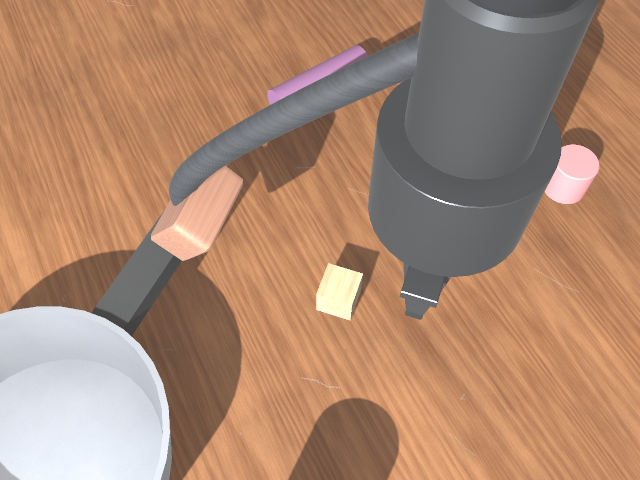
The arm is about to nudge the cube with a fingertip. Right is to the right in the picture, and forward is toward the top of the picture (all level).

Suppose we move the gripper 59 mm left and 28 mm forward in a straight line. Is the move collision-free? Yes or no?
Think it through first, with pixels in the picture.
Path of the gripper's tip: (416, 304) to (321, 265)
Height above the table: 14 mm to 14 mm
After 33 mm, a finger hits the cube at (356, 289).
Answer: No
